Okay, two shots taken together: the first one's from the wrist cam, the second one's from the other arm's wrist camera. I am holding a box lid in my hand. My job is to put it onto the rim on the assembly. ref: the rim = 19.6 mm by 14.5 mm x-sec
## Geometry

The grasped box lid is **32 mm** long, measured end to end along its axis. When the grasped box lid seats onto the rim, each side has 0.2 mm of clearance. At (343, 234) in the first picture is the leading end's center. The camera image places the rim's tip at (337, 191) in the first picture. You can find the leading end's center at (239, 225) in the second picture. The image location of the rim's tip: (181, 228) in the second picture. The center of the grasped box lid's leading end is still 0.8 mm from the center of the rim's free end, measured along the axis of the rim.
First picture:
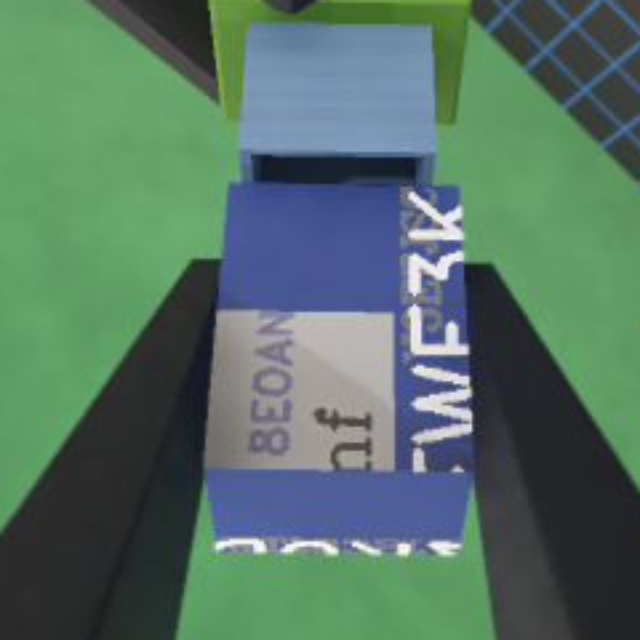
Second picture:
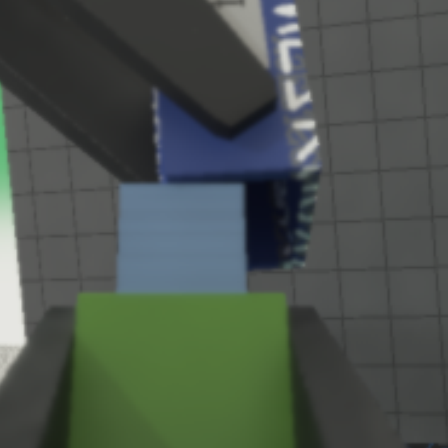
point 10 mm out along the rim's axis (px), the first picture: (335, 275)
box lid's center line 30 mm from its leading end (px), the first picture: (338, 496)
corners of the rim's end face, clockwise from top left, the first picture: (238, 149), (435, 153), (426, 229), (246, 226)
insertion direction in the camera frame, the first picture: [0.01, -0.82, 0.57]
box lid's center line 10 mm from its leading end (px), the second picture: (231, 161)
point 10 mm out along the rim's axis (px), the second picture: (181, 163)
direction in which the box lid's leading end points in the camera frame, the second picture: [0.07, 0.84, -0.54]
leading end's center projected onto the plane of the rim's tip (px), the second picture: (239, 231)
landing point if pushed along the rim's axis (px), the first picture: (343, 228)

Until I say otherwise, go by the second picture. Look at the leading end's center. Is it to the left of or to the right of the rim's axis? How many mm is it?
right, 7.3 mm

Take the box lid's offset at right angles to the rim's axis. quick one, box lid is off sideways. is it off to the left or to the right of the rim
to the right

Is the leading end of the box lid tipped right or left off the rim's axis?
right

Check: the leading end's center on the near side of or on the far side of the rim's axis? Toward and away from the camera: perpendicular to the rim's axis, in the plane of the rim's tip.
far side

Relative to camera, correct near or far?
Near
